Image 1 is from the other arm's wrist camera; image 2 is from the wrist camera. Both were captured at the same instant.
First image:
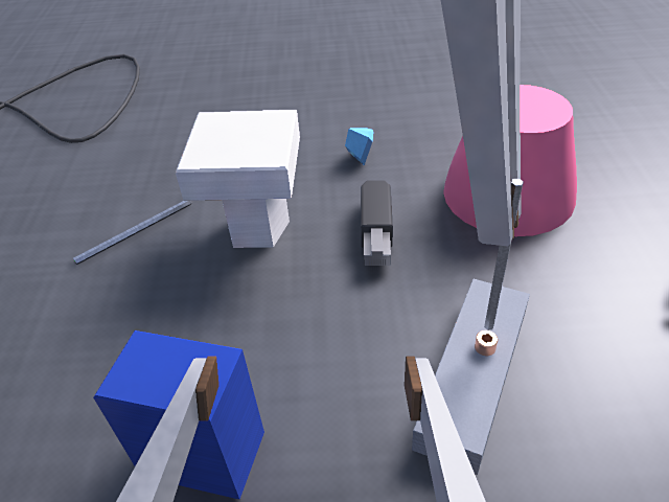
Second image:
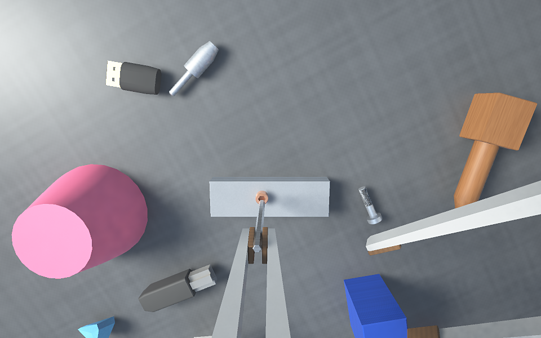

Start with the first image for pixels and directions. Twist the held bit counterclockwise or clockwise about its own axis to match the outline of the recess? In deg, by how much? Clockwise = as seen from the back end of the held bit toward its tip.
Hard to tell from this view: somewhere between 18° clockwise and 13° counterclockwise. I'd look again from closer, or from another side.
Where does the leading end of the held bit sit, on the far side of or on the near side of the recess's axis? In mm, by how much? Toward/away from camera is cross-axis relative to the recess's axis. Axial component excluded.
0.3 mm to the near side
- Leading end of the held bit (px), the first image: (489, 326)
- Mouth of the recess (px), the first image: (487, 338)
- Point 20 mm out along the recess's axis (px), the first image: (494, 300)
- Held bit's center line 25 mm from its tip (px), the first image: (498, 276)
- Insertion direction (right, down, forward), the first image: [0.06, 0.72, 0.69]
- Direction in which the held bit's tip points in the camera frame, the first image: [0.05, 0.72, 0.69]
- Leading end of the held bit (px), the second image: (262, 202)
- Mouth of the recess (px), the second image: (261, 199)
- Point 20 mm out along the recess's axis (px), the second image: (260, 209)
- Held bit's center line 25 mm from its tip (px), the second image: (260, 216)
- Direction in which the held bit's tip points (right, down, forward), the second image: [0.00, -0.19, 0.98]
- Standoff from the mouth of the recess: 6.6 mm
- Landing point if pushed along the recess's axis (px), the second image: (262, 199)
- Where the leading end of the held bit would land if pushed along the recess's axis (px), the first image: (486, 338)
